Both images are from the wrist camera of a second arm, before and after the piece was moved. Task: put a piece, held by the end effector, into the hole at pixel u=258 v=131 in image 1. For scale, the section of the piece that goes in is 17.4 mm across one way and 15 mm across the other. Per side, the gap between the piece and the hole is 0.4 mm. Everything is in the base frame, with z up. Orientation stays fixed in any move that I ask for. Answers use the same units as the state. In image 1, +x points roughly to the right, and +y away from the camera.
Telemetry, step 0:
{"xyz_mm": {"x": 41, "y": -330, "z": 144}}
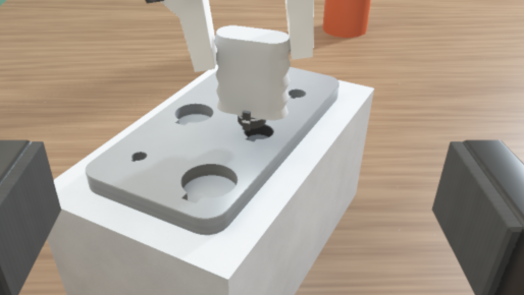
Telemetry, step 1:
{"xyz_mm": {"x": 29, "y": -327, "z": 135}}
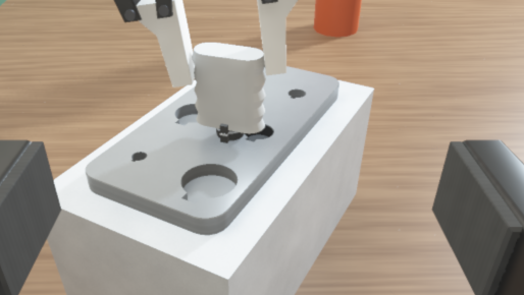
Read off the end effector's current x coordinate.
29
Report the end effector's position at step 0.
{"x": 41, "y": -330, "z": 144}
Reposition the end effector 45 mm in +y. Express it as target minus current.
{"x": 0, "y": 45, "z": 0}
